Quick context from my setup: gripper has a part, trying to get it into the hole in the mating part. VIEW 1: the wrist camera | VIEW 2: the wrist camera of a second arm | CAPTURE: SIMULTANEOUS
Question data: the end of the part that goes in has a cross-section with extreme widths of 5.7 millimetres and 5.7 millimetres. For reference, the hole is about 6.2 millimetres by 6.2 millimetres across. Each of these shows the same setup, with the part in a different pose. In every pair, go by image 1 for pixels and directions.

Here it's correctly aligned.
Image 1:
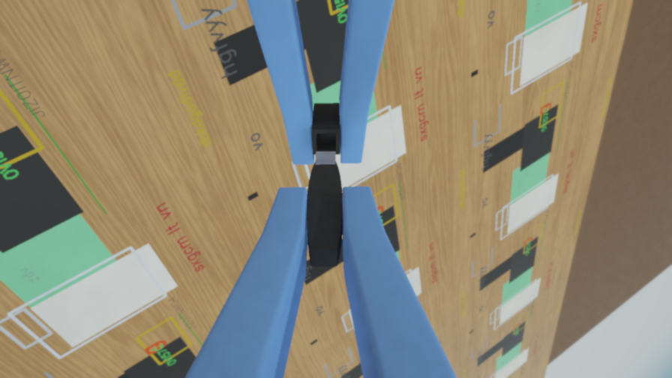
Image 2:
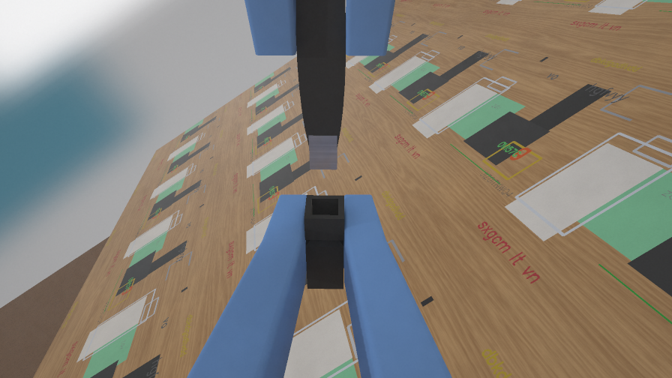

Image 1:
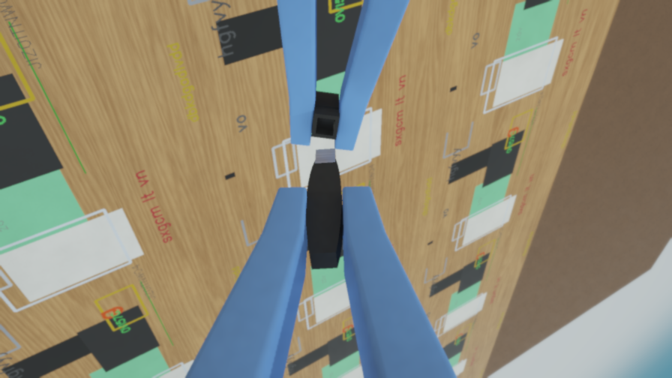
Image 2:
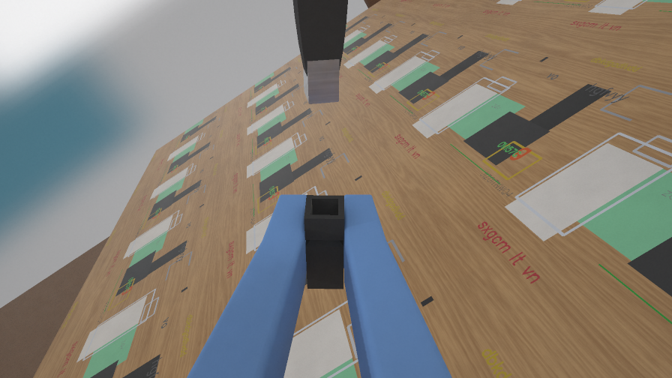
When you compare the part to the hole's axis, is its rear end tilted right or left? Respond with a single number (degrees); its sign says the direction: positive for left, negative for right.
0
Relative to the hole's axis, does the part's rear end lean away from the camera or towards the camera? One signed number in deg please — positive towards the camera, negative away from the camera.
-2
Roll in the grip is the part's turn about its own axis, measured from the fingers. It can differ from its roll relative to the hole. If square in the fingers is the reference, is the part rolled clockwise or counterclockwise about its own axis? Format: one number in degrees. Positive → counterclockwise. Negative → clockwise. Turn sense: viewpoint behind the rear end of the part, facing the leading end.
+4

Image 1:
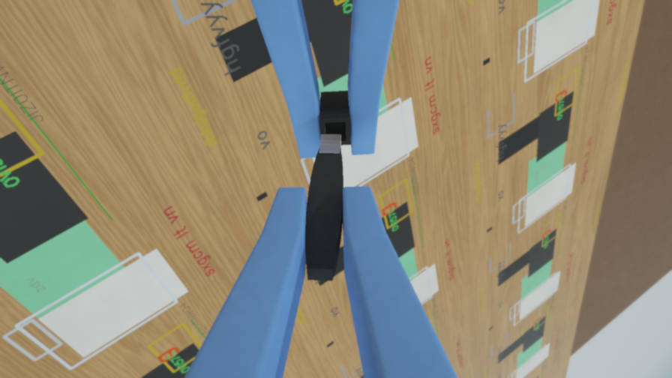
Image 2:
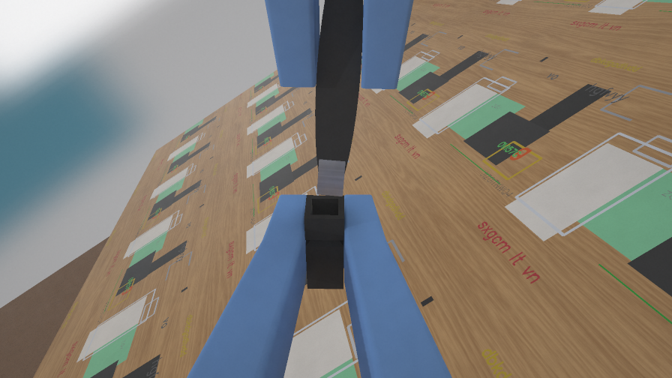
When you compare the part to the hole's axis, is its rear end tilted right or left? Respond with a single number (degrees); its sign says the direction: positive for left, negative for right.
+3
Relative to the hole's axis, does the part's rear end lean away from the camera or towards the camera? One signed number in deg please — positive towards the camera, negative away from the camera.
-15
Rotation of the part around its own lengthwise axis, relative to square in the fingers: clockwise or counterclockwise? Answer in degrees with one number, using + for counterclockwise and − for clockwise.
0

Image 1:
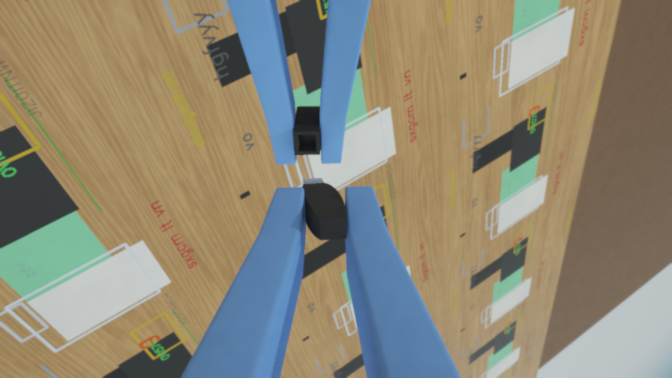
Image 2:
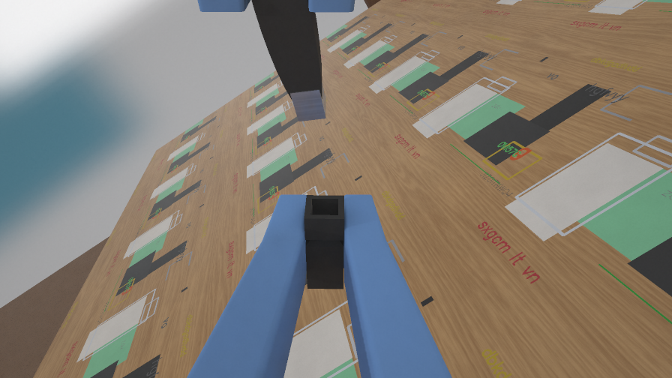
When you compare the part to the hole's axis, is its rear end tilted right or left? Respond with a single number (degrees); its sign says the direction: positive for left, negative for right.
-6
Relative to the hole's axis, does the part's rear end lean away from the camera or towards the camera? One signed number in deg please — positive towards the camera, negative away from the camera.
+20
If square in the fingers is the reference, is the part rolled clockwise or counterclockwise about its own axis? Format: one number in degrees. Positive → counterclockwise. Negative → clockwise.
+1

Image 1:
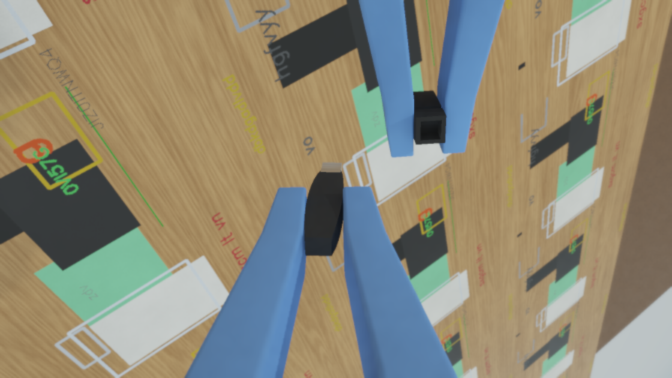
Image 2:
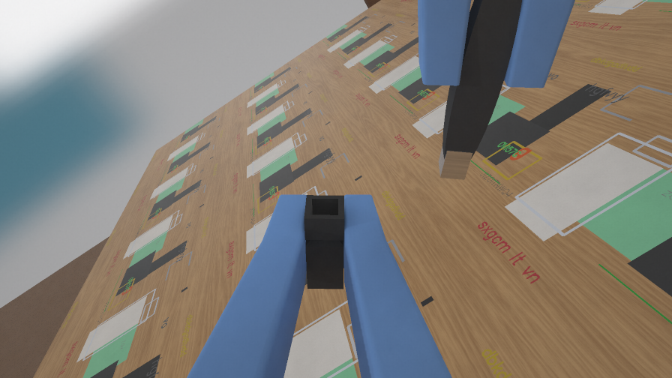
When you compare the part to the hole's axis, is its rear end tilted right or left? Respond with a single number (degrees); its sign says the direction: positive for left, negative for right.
+2
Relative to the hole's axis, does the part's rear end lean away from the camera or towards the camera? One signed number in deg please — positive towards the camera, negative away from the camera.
+8
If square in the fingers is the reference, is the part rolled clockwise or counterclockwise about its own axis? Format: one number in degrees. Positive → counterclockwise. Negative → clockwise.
0

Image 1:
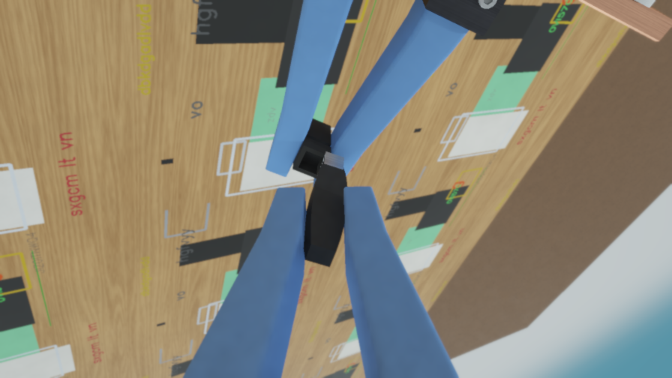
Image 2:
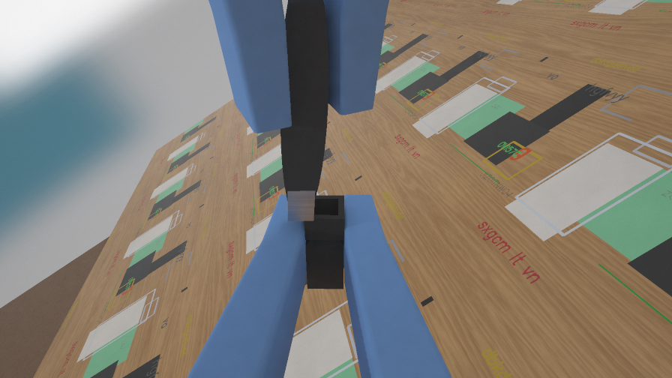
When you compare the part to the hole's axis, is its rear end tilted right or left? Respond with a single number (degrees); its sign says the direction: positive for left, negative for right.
+3
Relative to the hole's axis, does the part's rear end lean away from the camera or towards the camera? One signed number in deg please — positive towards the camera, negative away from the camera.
+2
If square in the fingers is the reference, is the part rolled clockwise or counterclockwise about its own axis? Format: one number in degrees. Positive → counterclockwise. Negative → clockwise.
-19
